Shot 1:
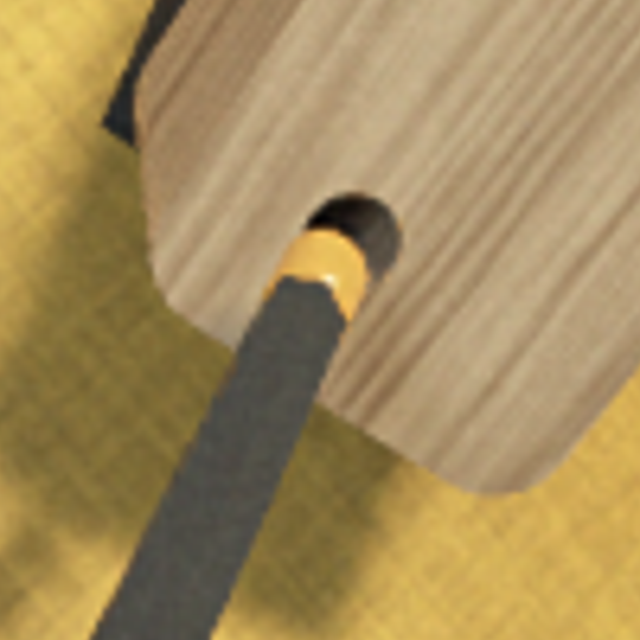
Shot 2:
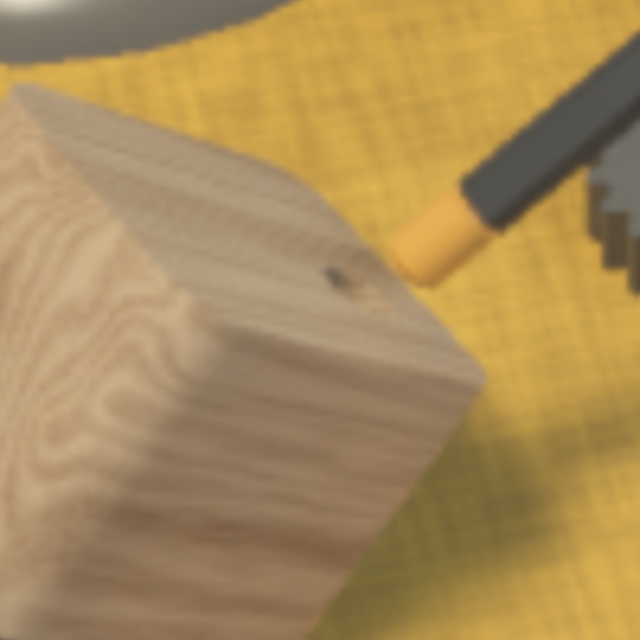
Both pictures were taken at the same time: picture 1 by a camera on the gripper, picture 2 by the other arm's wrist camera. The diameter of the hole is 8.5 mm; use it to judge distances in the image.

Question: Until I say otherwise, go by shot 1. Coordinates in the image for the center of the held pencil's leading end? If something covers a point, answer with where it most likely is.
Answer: [324, 270]
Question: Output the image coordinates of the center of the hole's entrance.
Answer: [350, 244]
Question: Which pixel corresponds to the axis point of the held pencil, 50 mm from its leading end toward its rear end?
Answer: [202, 528]
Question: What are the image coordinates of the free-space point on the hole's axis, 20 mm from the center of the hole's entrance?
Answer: [375, 335]
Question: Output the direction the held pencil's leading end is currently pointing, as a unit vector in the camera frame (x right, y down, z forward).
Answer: [0.21, -0.57, 0.80]
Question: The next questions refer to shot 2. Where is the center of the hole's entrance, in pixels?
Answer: [358, 291]
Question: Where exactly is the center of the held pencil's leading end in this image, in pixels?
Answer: [406, 268]
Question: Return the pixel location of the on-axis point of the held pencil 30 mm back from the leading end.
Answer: [618, 93]
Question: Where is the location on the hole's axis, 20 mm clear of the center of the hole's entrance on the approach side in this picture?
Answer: [462, 143]
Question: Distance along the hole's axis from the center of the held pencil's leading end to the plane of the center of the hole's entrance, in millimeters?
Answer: 5.2 mm
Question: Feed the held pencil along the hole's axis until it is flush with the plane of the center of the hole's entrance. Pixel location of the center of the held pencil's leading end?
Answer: [379, 306]
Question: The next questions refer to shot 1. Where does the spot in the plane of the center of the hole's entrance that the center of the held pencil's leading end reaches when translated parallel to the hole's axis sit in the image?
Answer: [318, 247]
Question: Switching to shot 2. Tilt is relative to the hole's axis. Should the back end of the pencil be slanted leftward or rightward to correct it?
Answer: It should be slanted leftward.
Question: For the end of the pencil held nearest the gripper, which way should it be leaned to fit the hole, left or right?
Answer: left
